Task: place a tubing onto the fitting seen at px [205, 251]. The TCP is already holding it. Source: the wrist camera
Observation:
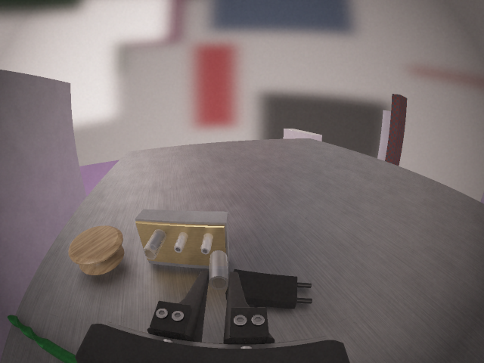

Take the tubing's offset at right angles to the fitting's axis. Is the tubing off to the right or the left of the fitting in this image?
The right
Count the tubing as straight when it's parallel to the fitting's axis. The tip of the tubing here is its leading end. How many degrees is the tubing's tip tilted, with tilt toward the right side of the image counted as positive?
-4°
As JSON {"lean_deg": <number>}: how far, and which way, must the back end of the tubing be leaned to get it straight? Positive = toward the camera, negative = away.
{"lean_deg": -8}
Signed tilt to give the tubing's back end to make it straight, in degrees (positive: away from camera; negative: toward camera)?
+8°
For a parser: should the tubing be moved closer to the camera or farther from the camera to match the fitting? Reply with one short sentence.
It should be moved farther from the camera.
